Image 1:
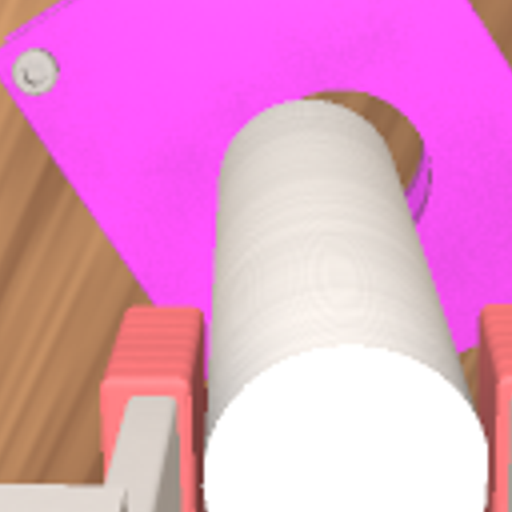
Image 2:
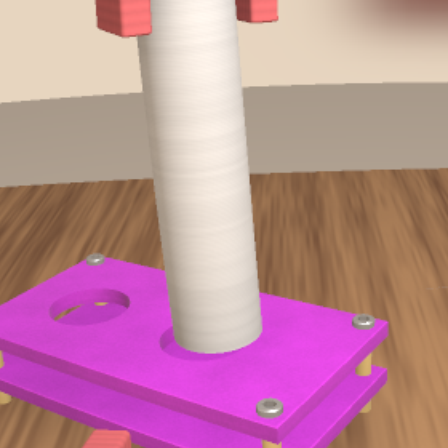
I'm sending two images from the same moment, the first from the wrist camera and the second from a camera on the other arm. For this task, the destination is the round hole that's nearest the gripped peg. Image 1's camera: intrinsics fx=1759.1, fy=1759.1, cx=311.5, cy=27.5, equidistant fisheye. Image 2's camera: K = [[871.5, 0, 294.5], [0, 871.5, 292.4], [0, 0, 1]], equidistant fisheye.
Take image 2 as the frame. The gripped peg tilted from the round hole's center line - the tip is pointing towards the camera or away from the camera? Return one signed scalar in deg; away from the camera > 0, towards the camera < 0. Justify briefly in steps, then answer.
Tip at [218, 331]
50 mm back along its center line: [200, 170]
If it were straight, that would be at [205, 169]
The difference has a component of 0.6 px towards the camera
At about 1.06 px/mm, that's 0.6 / 1.06 = 0.6 mm
Its tail end leans asin(0.6 / 50) = 1° that way, so its tip points away from the camera
So: +1

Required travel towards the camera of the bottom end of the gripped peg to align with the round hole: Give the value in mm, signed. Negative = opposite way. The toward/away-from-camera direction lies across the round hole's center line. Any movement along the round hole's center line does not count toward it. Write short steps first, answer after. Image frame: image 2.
Image 2: tip at [218, 331], round hole at [204, 338]
Image 1: tip at [307, 186], round hole at [340, 178]
Let g be the gap along the axis, d the offset away from image 2's camera, and s the offset to the right in image 2
s ≈ 4.1 mm
In image 2 it looks 1.7 mm out along the axis: 0.88 g + 0.47 d = 1.7
In image 1 it looks 0.8 mm out along the axis: 0.26 g + 0.88 d - 0.4 s = 0.8
Solving: g = 0.5 mm, d = 2.6 mm
So: +2.6

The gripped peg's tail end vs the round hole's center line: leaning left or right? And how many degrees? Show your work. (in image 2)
Tip at [218, 331]
50 mm back along its center line: [200, 170]
If it were straight, that would be at [205, 169]
The difference has a component of 5.4 px left
At about 3.65 px/mm, that's 5.4 / 3.65 = 1.5 mm
Its tail end leans asin(1.5 / 50) = 2° that way, so its tip points right
So: Left, 2 degrees

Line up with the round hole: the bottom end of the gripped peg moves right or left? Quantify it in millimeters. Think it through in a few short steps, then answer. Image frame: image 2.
Tip at [218, 331], round hole at [204, 338]
Gap along the axis ≈ 0.6 mm
Pushed straight in, it lands at [218, 332]
Its miss has a component of 13.9 px right
Scale that way ≈ 3.38 px/mm
Offset = 13.9 / 3.38 = 4.1 mm
So: Left, 4.1 mm
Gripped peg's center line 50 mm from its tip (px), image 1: [322, 295]
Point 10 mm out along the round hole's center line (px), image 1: [341, 196]
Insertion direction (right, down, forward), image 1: [-0.01, -0.17, 0.98]
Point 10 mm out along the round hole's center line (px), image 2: [202, 307]
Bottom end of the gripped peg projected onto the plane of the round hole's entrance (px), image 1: [307, 185]
